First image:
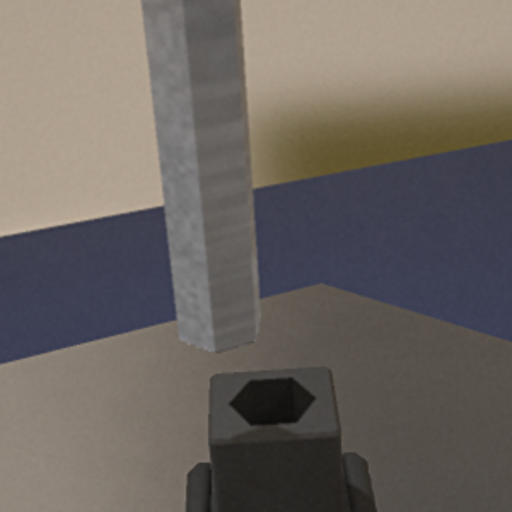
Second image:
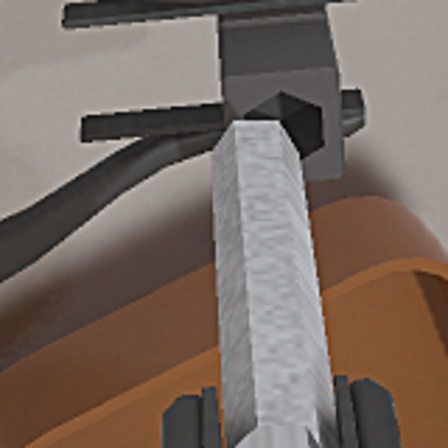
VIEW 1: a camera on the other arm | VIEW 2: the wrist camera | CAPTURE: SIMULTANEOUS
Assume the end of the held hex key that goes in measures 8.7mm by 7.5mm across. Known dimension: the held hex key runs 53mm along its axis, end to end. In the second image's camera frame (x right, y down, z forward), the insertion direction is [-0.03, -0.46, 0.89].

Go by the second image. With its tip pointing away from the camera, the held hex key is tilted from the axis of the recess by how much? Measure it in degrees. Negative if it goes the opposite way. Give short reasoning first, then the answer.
If it were straight, the held hex key would be seen about 31° from end-on
It's seen about 32° from end-on
Its back end leans 32 - 31 = 1° farther from the camera, so its tip points closer to the camera
=> -1

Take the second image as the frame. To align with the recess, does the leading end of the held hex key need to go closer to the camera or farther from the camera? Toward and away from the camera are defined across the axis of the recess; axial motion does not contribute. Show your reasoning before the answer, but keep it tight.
The second image: tip at (254, 151), recess at (284, 130)
The first image: tip at (221, 332), recess at (272, 401)
Let g be the gap along the axis, d the offset away from the second image's camera, and s the offset to the right in the second image
s ≈ -3.3 mm
In the second image it looks 1.6 mm out along the axis: 0.51 g + 0.86 d + 0.02 s = 1.6
In the first image it looks 7.0 mm out along the axis: 0.8 g + 0.01 d + 0.59 s = 7.0
Solving: g = 11.2 mm, d = -4.7 mm
=> Farther

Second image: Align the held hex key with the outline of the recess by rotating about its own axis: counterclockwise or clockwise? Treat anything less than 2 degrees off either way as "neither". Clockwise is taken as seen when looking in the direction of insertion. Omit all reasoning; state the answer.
Clockwise

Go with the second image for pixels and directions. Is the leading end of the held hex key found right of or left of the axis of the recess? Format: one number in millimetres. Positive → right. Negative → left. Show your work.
Tip at (254, 151), recess at (284, 130)
Gap along the axis ≈ 11.2 mm
Pushed straight in, it lands at (249, 96)
Its miss has a component of 30.9 px left
Scale that way ≈ 9.51 px/mm
Offset = 30.9 / 9.51 = 3.2 mm
=> -3.2
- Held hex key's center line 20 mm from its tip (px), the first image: (204, 141)
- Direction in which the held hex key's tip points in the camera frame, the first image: [0.06, 0.87, 0.48]
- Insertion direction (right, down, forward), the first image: [0.07, 0.87, 0.48]
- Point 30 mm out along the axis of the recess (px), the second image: (306, 299)
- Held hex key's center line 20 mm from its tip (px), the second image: (266, 271)
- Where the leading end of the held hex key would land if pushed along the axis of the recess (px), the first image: (230, 423)
